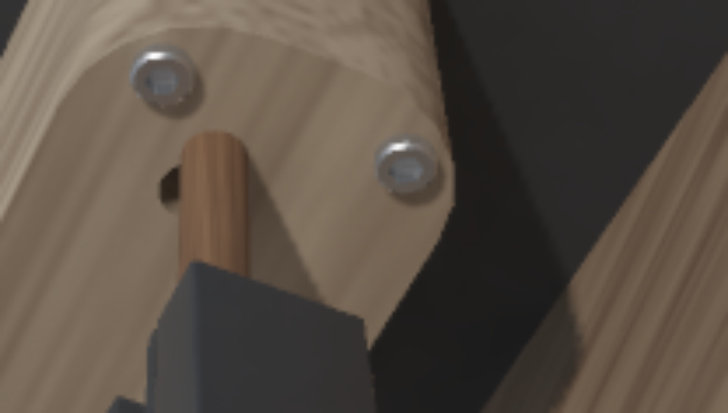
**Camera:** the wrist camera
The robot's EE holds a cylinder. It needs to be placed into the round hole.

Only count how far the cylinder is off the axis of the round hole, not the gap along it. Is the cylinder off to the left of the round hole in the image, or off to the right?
It's off to the right.

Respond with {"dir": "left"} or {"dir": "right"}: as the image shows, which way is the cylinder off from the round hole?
{"dir": "right"}

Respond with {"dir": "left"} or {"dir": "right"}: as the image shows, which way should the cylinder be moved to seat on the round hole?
{"dir": "left"}

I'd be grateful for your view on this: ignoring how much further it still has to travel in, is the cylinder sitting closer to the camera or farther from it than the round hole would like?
closer

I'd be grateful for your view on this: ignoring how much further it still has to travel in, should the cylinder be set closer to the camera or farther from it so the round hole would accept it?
farther
